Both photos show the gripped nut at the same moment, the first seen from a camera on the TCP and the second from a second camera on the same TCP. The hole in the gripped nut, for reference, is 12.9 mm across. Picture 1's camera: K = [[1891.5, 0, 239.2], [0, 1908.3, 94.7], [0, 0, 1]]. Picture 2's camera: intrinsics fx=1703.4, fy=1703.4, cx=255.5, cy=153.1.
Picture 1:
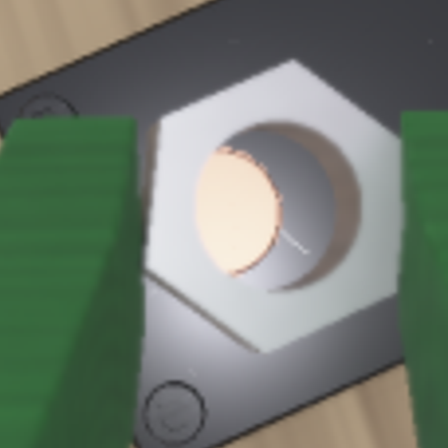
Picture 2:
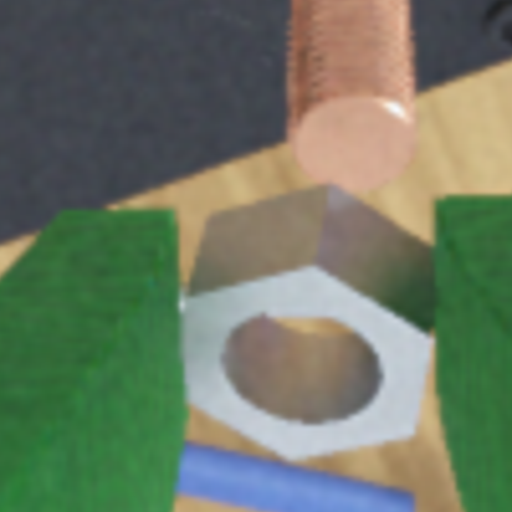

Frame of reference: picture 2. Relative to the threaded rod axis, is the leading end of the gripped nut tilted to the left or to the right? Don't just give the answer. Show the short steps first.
Leading end at (318, 279)
10 mm back along its center line: (301, 366)
If it were straight, that would be at (319, 367)
The difference has a component of 17.3 px to the left
At about 12.75 px/mm, that's 17.3 / 12.75 = 1.4 mm
Its back end leans asin(1.4 / 10) = 8° that way, so its leading end points to the right
=> Right

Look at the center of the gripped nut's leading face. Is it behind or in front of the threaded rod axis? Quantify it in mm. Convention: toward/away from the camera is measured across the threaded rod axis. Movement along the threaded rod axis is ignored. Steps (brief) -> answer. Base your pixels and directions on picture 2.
Leading end at (318, 279), threaded rod at (353, 146)
Gap along the axis ≈ 18.1 mm
Pushed straight on, it lands at (317, 143)
Its miss has a component of 3.9 px toward the viewer
Scale that way ≈ 8.53 px/mm
Offset = 3.9 / 8.53 = 0.5 mm
=> In front, 0.5 mm

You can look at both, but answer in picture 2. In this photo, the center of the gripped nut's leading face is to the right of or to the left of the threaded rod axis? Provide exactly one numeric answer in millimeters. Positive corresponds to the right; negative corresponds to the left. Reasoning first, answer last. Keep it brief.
Leading end at (318, 279), threaded rod at (353, 146)
Gap along the axis ≈ 18.1 mm
Pushed straight on, it lands at (317, 143)
Its miss has a component of 36.2 px to the left
Scale that way ≈ 10.97 px/mm
Offset = 36.2 / 10.97 = 3.3 mm
=> -3.3

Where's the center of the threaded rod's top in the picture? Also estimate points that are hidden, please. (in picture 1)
(217, 213)

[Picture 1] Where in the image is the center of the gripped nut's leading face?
(258, 210)

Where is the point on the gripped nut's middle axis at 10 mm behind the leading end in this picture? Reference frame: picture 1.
(279, 205)

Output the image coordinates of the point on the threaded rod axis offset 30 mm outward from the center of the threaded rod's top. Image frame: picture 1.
(217, 199)

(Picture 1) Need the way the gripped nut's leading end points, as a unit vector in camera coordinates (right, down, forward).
[-0.15, 0.09, 0.98]

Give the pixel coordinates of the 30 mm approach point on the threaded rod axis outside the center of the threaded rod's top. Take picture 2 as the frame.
(361, 389)

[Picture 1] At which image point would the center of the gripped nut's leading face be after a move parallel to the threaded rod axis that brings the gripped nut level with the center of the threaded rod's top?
(254, 217)

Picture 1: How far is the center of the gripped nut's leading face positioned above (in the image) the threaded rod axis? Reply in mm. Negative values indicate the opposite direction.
-0.4

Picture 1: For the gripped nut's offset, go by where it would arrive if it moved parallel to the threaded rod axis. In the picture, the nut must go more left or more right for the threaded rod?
More left

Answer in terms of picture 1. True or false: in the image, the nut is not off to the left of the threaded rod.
True
